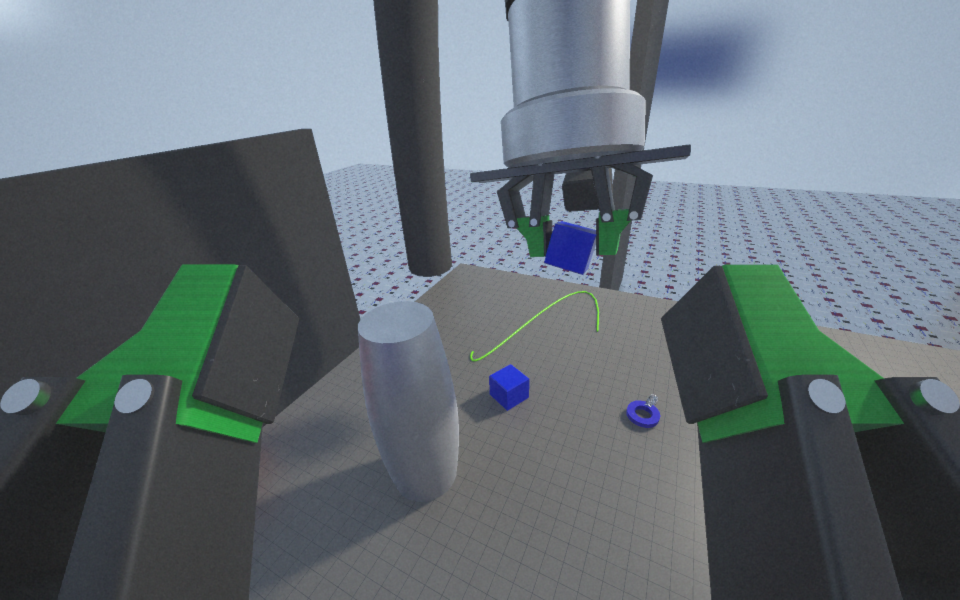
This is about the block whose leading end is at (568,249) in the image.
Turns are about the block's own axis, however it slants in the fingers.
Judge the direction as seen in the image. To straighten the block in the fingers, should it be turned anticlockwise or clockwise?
Anticlockwise
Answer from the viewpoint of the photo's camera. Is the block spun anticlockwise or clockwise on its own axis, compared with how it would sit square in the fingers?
Clockwise
